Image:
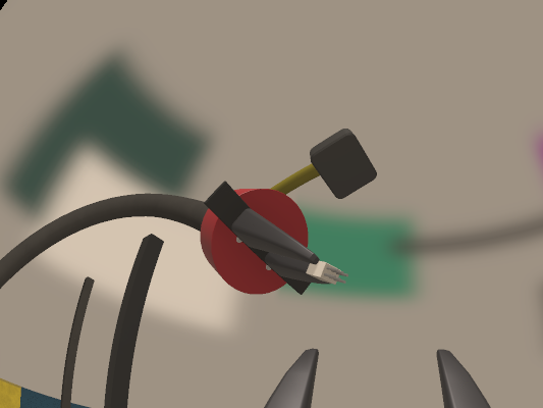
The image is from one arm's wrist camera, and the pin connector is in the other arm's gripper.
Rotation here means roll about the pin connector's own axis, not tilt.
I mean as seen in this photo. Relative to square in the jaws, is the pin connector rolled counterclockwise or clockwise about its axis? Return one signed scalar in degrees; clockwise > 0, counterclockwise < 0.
-16
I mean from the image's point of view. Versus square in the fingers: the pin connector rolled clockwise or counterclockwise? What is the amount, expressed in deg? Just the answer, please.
16° counterclockwise
